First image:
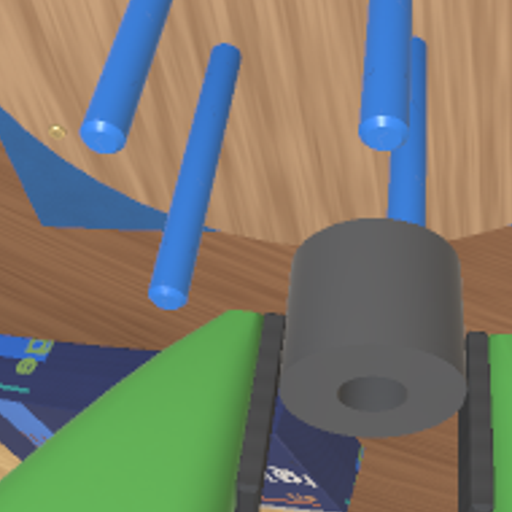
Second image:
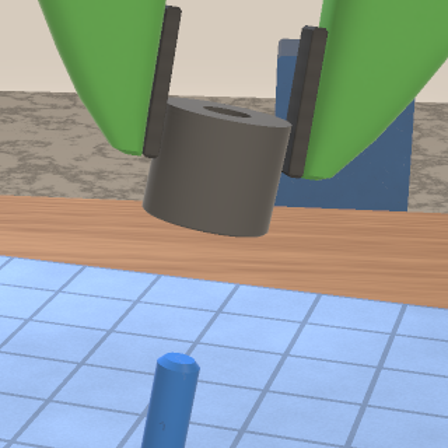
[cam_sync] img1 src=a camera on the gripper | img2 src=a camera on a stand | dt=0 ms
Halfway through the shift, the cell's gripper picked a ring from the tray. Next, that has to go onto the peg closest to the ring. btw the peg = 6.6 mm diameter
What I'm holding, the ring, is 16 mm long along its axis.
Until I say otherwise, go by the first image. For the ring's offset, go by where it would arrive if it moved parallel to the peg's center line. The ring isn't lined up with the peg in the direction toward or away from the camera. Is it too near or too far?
Too near
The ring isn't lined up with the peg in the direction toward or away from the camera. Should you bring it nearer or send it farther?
Farther
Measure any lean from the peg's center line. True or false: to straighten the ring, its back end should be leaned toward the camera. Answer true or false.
false
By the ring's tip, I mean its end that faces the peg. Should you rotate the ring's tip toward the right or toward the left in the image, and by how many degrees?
Toward the right, 2°
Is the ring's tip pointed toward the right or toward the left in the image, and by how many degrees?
Toward the left, 2°
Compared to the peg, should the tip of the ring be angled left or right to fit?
Right.
